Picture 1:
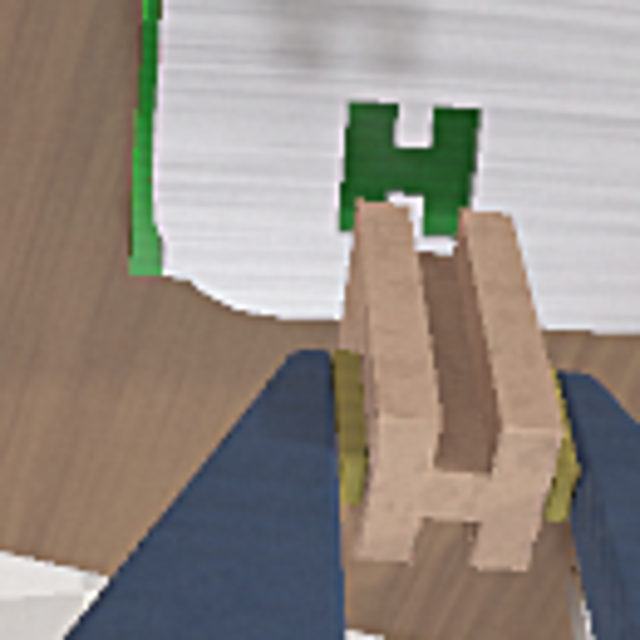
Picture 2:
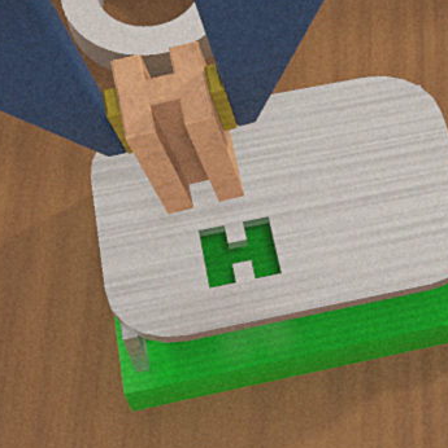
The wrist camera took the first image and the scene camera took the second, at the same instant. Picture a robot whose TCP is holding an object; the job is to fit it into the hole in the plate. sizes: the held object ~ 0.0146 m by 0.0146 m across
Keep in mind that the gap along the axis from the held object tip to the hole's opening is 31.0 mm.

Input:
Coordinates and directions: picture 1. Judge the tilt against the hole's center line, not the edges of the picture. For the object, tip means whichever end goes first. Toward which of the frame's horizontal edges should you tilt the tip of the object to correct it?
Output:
Toward the bottom edge

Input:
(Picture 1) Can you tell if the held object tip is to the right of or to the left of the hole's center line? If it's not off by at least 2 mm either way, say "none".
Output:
Left

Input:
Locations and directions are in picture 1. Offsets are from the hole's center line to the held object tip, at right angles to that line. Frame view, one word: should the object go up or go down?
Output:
up

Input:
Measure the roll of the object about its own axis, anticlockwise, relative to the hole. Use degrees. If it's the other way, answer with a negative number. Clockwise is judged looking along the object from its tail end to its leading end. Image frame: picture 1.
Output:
0.0
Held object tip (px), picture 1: (423, 271)
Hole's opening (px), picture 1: (409, 171)
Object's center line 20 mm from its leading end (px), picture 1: (442, 396)
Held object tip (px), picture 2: (199, 171)
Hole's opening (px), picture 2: (239, 251)
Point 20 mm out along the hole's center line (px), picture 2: (228, 194)
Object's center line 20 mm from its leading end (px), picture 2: (178, 125)
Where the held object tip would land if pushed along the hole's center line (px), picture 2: (220, 263)
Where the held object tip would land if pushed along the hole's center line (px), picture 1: (368, 187)

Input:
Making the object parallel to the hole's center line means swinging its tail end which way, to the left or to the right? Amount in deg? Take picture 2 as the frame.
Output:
Right, 4.9°

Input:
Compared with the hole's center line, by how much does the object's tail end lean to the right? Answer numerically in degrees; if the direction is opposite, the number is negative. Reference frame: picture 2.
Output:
-4.9

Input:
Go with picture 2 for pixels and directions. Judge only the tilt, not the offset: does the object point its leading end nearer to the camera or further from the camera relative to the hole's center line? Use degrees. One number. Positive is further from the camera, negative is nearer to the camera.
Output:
14.8

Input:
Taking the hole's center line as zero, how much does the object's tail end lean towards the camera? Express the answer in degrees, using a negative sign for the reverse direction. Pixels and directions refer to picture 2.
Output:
14.8
